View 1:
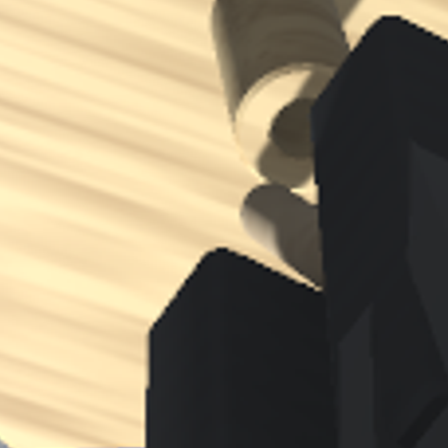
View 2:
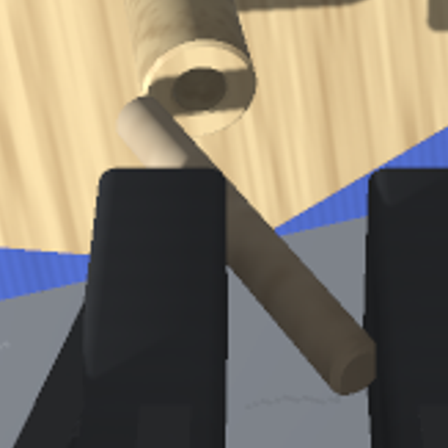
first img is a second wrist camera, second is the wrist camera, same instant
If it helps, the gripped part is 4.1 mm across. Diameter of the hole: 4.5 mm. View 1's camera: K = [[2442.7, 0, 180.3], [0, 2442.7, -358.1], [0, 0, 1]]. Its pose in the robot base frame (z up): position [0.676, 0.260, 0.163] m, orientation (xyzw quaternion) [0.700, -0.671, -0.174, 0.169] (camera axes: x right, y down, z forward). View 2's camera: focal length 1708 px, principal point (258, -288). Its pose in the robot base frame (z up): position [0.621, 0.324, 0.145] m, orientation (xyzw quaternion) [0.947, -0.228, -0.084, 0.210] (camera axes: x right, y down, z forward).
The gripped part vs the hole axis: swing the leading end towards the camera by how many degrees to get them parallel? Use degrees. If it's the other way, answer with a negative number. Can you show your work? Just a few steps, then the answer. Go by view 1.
Leading end at (268, 211)
10 mm back along its center line: (306, 238)
If it were straight, that would be at (285, 287)
The difference has a component of 37.7 px closer to the camera
At about 13.91 px/mm, that's 37.7 / 13.91 = 2.7 mm
Its rear end leans asin(2.7 / 10) = 16° that way, so its leading end points farther from the camera
Answer: 16
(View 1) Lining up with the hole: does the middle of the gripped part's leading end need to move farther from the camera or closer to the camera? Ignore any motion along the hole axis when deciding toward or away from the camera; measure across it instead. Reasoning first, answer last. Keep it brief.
View 1: leading end at (268, 211), hole at (304, 130)
View 2: leading end at (136, 115), hole at (200, 91)
Let g be the gap along the axis, d the offset away from view 1's camera, and s the offset to the right in view 1
s ≈ -3.8 mm
In view 1 it looks 4.5 mm out along the axis: 0.46 g + 0.89 d + 0.02 s = 4.5
In view 2 it looks -5.5 mm across the axis (right is positive): -0.84 d + 0.54 s = -5.5
Solving: g = 2.0 mm, d = 4.1 mm
Answer: closer
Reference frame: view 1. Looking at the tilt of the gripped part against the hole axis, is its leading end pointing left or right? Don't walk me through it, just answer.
left
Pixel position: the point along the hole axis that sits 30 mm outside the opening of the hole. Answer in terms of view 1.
(371, 371)
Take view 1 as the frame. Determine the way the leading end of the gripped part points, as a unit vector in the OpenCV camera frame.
[-0.21, 0.06, 0.98]
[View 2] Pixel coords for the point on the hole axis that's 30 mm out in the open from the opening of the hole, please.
(266, 359)
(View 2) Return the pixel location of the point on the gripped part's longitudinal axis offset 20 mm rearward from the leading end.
(259, 257)
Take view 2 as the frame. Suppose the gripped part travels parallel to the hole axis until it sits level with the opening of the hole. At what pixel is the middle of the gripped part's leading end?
(133, 100)
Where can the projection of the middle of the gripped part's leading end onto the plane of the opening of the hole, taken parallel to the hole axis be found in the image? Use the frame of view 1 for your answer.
(264, 197)
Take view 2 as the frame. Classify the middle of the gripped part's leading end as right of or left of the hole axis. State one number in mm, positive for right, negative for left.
-5.6
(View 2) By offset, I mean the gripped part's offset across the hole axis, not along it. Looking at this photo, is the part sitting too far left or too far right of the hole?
It's sitting too far left.
